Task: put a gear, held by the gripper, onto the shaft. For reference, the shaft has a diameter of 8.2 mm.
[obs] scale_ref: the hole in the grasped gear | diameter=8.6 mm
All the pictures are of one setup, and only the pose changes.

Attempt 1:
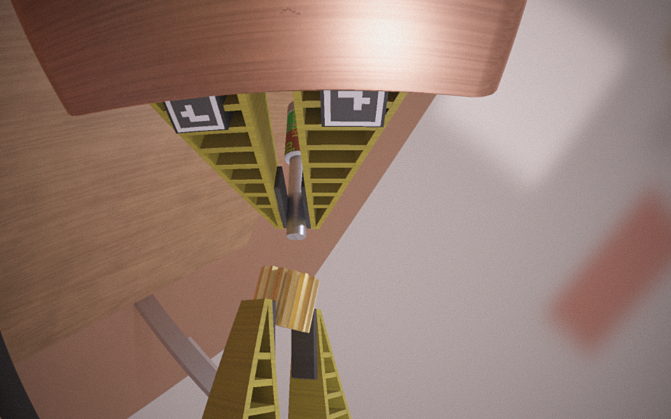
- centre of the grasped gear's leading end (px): [290, 274]

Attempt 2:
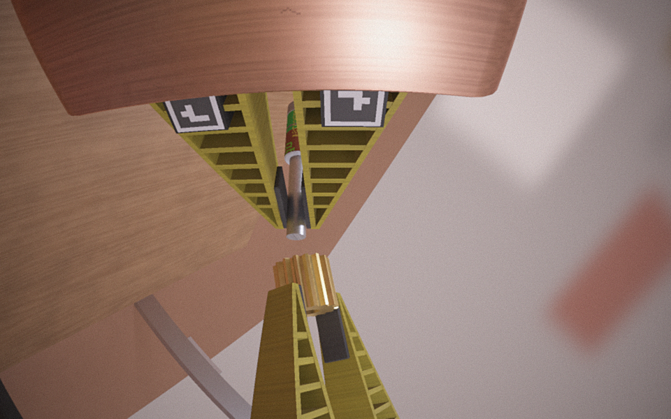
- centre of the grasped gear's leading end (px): [300, 264]

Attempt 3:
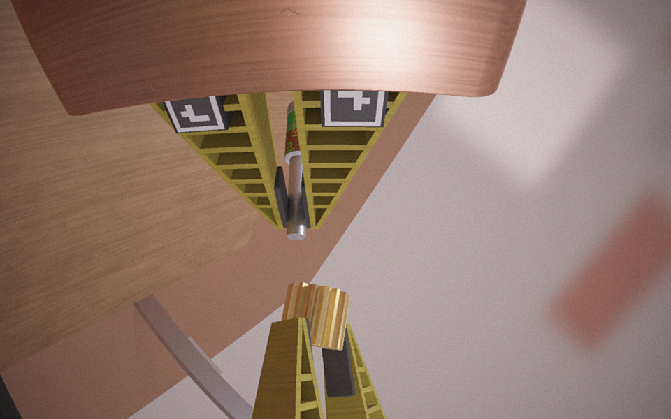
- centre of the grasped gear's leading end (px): [319, 291]

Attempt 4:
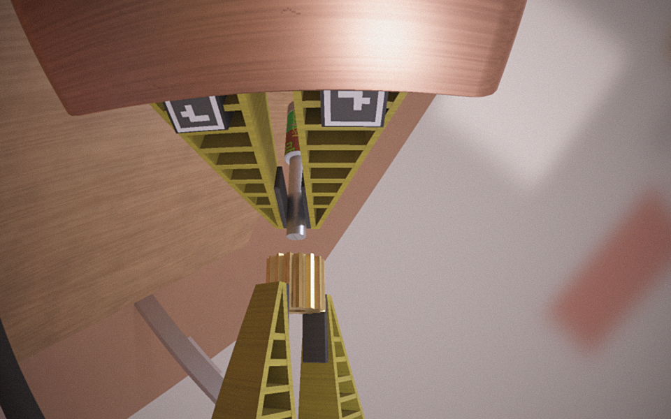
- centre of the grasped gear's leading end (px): [295, 260]

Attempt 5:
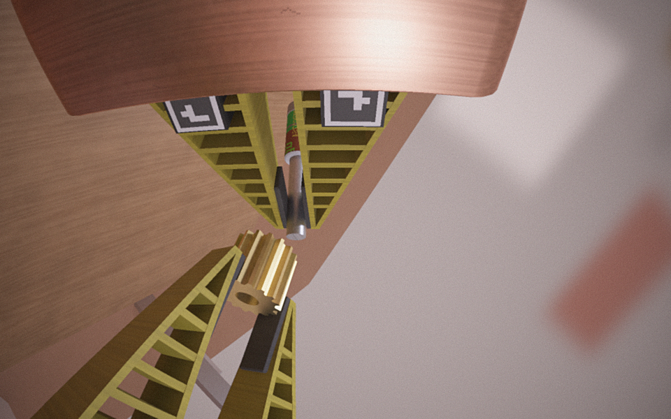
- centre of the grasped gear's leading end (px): [266, 251]

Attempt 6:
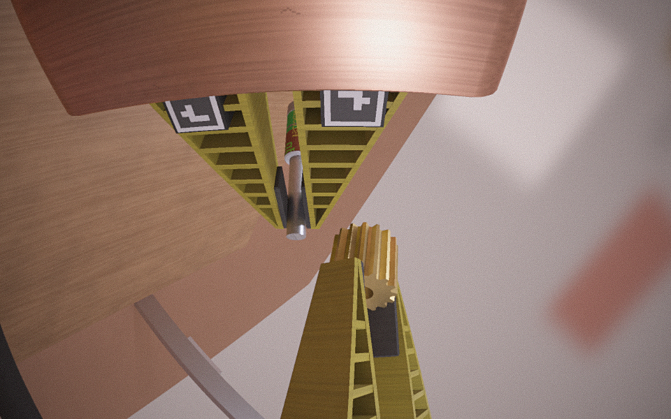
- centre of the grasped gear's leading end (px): [365, 245]

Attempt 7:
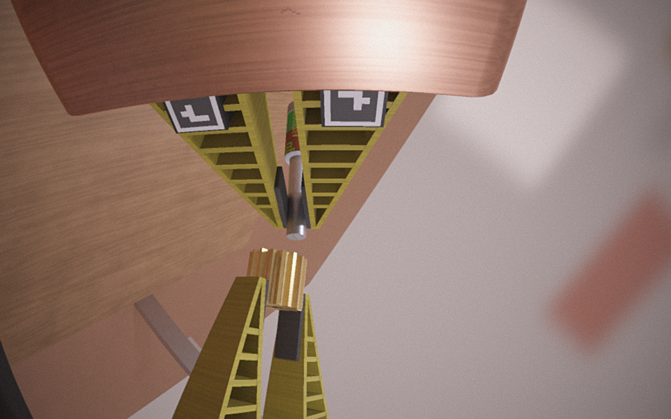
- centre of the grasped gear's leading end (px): [278, 257]

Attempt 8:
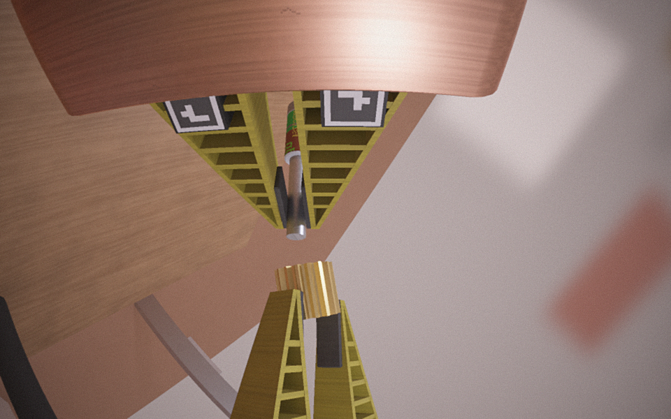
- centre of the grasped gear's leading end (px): [303, 266]
